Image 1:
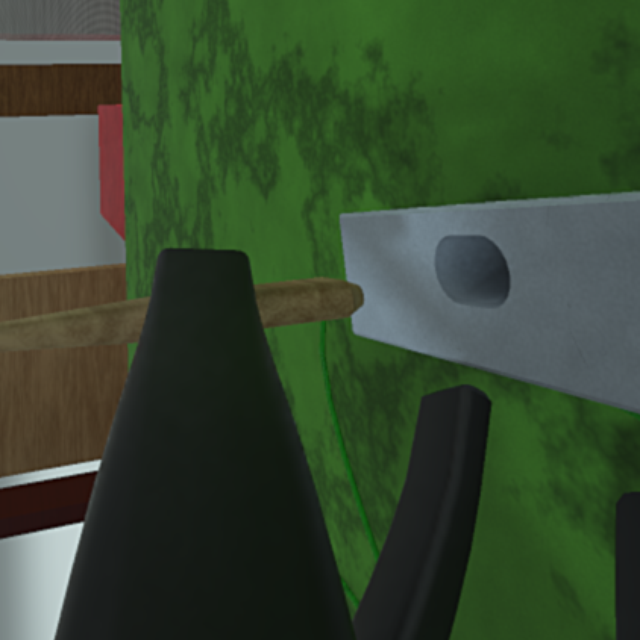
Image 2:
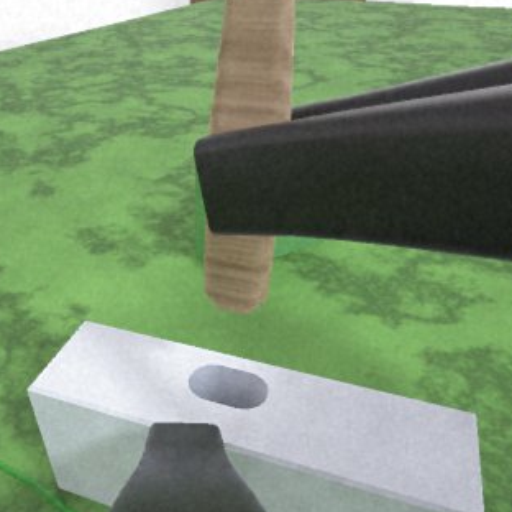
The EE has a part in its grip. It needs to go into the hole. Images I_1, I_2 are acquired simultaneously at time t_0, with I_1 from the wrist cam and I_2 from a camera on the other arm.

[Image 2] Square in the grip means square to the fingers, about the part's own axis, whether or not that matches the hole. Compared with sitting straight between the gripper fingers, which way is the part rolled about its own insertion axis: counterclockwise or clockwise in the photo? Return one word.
counterclockwise
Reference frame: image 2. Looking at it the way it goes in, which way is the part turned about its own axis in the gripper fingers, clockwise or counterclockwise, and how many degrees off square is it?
21° counterclockwise
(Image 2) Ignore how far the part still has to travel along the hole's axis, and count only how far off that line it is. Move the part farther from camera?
Yes
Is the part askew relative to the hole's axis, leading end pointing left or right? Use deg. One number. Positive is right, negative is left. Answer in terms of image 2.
0
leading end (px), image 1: [352, 294]
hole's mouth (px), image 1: [469, 270]
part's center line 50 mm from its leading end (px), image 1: [91, 325]
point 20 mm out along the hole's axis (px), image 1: [384, 280]
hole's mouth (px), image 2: [228, 385]
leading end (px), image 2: [233, 306]
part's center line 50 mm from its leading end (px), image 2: [256, 44]
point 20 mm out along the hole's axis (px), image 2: [233, 327]
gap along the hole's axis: 27.5 mm
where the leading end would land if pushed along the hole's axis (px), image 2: [226, 390]
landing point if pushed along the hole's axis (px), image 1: [471, 280]
